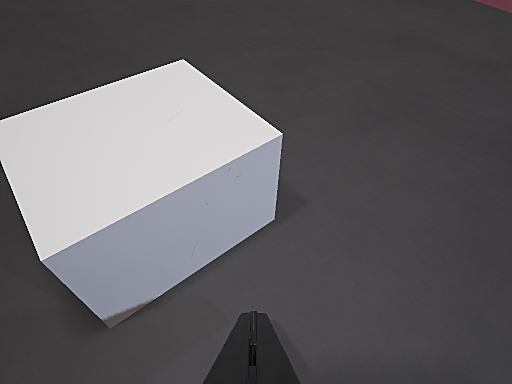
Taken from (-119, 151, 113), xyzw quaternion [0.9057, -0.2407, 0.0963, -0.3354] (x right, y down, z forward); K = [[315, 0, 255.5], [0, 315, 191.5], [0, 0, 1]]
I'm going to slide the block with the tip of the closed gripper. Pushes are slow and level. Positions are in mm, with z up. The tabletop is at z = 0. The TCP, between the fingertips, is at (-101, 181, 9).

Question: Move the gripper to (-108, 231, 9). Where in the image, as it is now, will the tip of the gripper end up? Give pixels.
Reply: (176, 219)

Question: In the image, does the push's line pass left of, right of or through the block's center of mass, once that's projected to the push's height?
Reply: Through it

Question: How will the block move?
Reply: It slides along with almost no turn.
